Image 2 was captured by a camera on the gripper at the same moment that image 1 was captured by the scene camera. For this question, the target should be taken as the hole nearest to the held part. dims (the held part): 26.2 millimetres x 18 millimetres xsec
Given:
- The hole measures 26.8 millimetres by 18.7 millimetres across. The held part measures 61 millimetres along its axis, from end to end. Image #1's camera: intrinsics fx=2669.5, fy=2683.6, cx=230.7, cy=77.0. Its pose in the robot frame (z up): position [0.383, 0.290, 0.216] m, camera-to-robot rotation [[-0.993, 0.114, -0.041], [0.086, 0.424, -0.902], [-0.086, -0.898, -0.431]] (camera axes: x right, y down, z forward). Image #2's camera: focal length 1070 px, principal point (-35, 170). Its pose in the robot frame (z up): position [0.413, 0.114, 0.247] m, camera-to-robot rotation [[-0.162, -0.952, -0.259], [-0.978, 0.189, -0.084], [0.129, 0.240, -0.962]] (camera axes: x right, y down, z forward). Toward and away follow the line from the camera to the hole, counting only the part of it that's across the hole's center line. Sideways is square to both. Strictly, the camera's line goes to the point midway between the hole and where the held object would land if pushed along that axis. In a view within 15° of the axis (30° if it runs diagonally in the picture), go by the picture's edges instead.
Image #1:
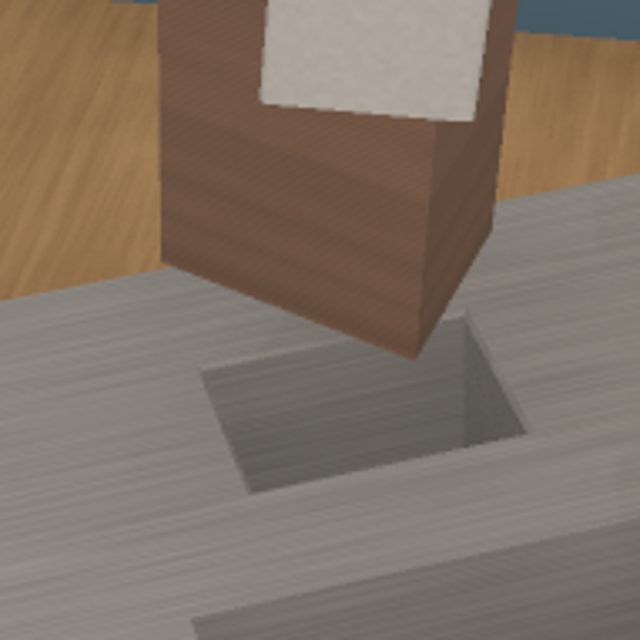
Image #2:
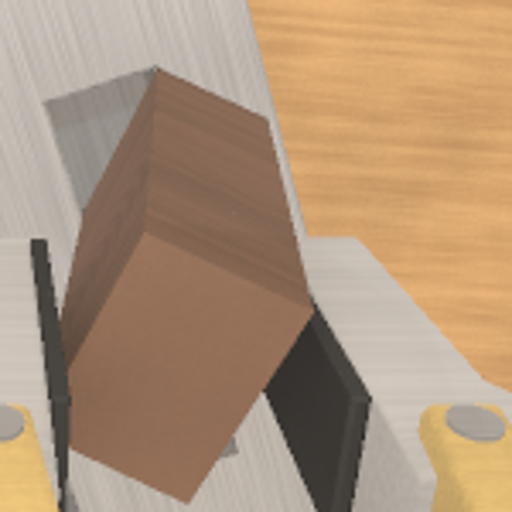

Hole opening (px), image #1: (361, 397)
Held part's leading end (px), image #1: (327, 246)
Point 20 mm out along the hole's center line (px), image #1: (356, 228)
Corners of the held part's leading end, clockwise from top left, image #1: (246, 140), (491, 230), (415, 361), (161, 262)
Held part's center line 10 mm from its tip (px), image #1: (331, 173)
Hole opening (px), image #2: (123, 160)
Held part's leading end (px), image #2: (172, 166)
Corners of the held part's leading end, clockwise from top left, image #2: (158, 67), (267, 118), (186, 259), (83, 211)
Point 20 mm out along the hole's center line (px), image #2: (142, 197)
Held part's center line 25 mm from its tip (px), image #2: (171, 231)
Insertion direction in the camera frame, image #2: [0.00, -0.28, 0.96]
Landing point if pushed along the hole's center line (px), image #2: (157, 143)
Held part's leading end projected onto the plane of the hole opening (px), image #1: (332, 360)
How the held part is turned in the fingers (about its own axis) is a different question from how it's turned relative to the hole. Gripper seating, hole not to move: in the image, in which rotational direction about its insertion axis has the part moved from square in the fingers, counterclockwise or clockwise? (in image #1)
Clockwise
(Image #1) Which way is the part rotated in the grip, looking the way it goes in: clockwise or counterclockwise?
clockwise
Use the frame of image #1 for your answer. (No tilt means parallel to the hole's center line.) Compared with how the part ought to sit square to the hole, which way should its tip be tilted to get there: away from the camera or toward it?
Toward it
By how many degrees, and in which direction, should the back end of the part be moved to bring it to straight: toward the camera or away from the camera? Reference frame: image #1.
11.0°, away from the camera
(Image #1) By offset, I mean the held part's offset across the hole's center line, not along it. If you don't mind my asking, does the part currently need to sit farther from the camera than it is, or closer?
closer
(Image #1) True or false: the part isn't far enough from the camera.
False
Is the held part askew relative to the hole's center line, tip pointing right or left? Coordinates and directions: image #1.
Left
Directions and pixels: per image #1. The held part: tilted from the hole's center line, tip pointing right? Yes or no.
No
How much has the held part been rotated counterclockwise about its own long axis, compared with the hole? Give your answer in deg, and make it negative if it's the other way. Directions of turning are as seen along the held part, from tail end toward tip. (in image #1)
-41.7
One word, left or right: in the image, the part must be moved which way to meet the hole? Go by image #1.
right
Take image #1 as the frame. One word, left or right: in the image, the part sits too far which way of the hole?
left
